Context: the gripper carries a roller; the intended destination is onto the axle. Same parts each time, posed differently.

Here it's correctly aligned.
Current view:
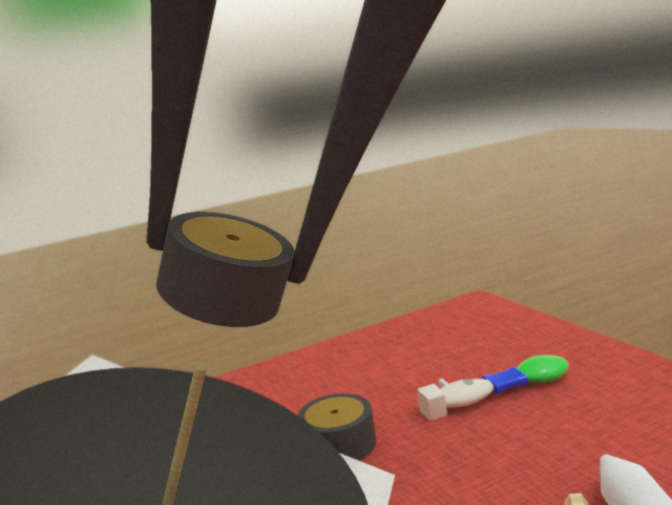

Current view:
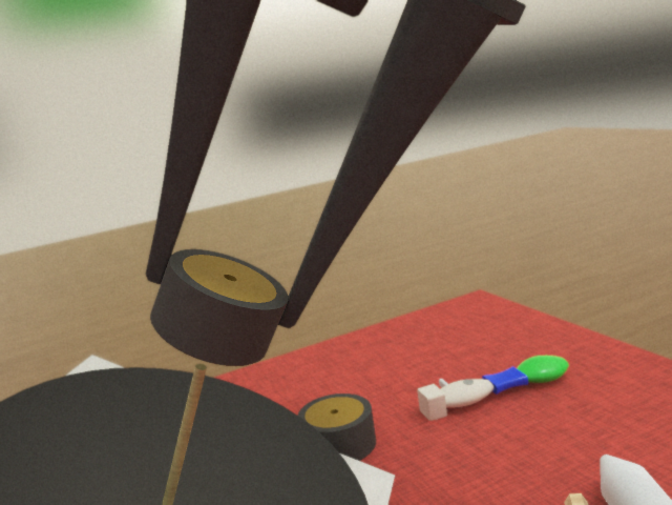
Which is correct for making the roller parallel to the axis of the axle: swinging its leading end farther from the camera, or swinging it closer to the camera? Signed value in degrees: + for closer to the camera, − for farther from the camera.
-3
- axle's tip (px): [201, 366]

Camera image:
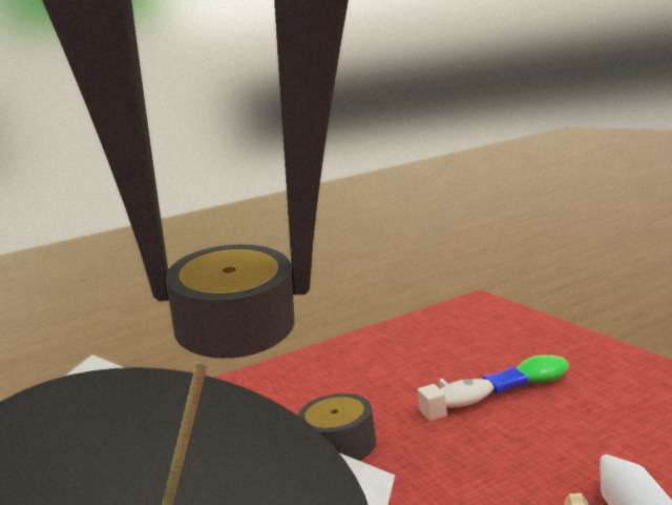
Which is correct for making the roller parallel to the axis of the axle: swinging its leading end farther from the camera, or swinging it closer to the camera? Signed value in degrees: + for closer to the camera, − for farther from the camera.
+3
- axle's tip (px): [201, 366]

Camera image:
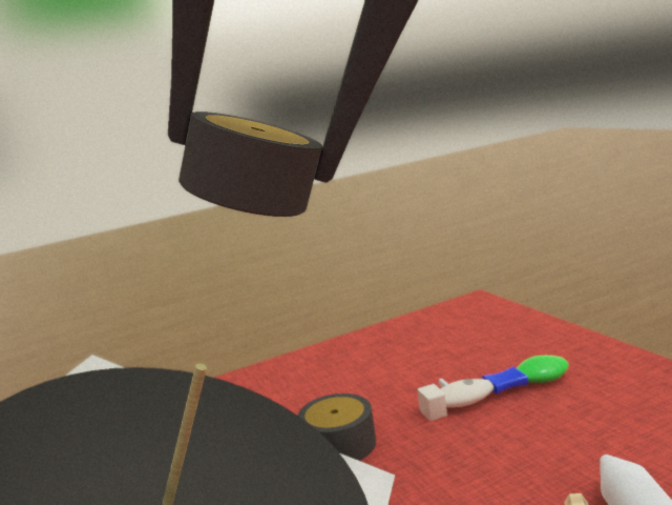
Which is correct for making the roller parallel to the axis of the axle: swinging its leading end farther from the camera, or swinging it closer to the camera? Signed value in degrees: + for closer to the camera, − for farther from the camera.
-5
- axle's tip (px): [201, 366]
